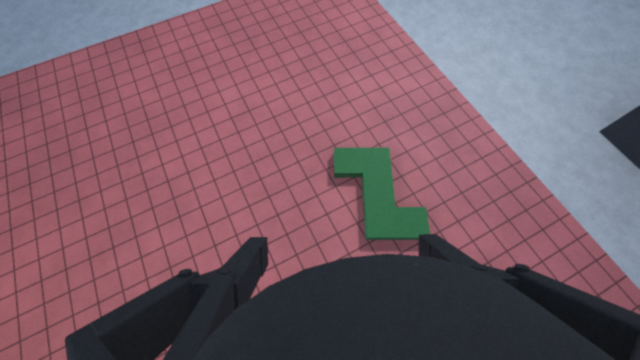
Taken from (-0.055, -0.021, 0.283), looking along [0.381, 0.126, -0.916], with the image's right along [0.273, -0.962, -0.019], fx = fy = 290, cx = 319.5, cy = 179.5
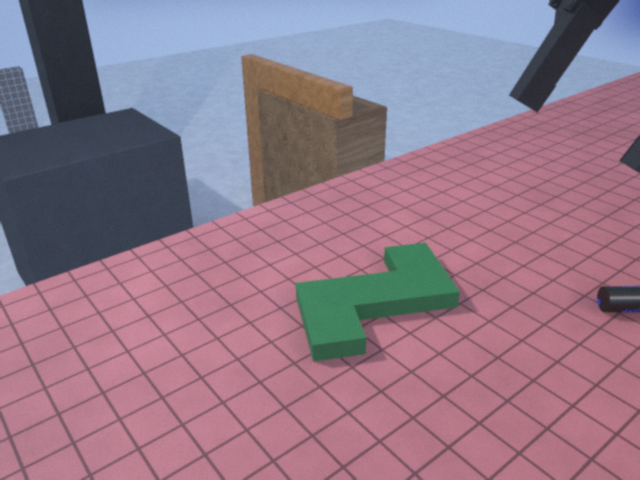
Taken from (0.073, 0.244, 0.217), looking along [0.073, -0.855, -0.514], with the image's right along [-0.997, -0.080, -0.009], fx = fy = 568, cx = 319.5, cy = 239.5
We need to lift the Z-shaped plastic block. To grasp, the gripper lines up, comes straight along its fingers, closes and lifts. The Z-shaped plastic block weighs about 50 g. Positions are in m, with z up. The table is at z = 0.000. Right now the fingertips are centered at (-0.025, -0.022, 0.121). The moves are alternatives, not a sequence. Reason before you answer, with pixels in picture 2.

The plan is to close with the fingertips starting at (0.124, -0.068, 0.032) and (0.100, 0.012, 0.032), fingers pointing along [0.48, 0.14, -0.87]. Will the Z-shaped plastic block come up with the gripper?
Open fingertips: (283, 236) and (307, 314)
Their height above the table: 0.032 m
Way in: clear.
Between the pads: nothing. They close 0.031 m to the side of it.
Answer: No

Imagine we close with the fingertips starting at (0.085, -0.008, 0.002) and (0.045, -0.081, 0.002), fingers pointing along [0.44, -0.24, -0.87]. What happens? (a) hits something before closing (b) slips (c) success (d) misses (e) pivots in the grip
Open fingertips: (338, 335) and (403, 267)
Their height above the table: 0.002 m
Way in: a finger hits the Z-shaped plastic block at (424, 261).
Answer: a

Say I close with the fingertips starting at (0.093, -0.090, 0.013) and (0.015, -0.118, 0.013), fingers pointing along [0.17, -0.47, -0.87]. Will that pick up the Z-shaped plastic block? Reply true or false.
Open fingertips: (332, 245) and (442, 228)
Their height above the table: 0.013 m
Way in: clear.
Between the pads: nothing. They close 0.002 m to the side of it.
Answer: false
